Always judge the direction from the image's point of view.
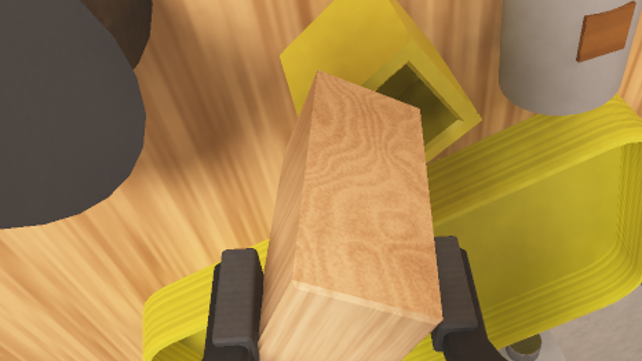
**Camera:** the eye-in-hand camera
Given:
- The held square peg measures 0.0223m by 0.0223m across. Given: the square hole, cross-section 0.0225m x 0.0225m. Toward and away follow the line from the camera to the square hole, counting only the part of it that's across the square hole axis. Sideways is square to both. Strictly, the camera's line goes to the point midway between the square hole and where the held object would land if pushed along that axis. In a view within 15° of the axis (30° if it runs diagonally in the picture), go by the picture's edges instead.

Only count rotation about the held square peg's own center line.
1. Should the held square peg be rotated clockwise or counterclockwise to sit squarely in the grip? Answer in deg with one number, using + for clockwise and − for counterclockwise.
-24
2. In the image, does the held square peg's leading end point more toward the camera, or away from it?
Away
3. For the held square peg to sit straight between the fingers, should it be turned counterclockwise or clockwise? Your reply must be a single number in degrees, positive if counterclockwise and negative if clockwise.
24
